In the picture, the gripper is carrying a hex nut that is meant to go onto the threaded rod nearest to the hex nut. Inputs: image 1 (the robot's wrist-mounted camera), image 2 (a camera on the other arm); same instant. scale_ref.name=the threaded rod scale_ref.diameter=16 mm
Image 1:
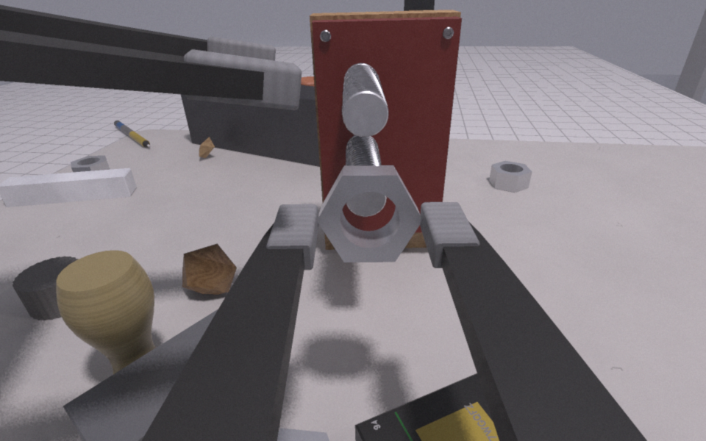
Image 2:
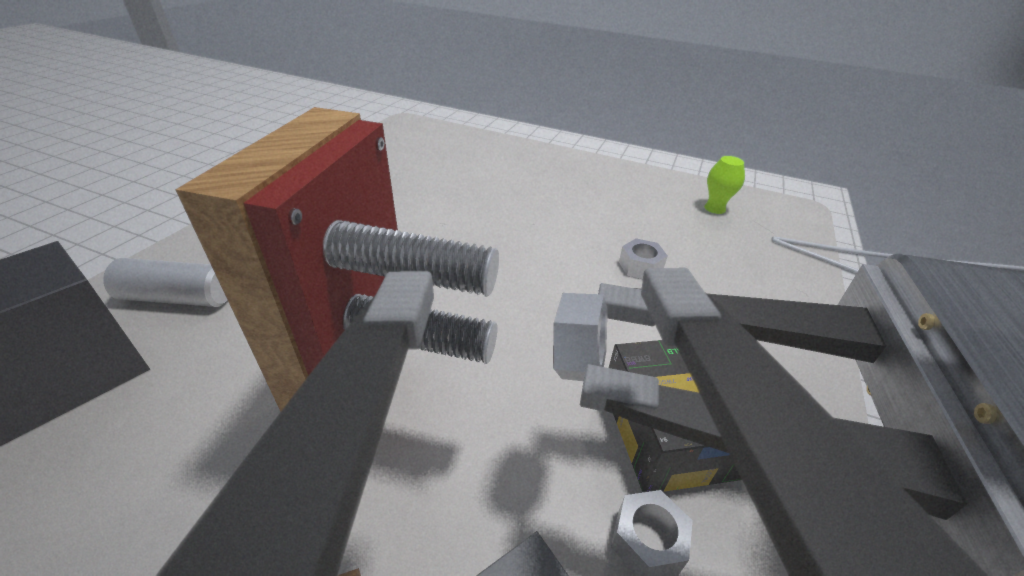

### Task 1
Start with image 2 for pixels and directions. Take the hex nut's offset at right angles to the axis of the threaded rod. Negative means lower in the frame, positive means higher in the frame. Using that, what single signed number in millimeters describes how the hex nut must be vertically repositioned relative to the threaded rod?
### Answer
-7 mm
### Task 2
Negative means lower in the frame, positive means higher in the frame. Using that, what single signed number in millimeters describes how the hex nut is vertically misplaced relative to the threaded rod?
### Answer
+7 mm
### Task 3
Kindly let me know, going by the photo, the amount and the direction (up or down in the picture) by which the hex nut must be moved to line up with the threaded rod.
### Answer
Down, 7 mm
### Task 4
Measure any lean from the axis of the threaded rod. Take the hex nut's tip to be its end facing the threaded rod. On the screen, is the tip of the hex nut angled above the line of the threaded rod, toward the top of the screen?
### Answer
No
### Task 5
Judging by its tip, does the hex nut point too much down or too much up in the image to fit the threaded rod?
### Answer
down
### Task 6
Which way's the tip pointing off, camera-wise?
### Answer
Away from the camera.
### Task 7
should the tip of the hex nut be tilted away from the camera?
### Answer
no
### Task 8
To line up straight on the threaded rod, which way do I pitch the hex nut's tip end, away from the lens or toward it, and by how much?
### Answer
Toward the lens, 9°
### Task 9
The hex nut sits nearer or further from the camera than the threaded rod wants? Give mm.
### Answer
Nearer, 7 mm.
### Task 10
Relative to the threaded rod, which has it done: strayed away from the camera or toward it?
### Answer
toward
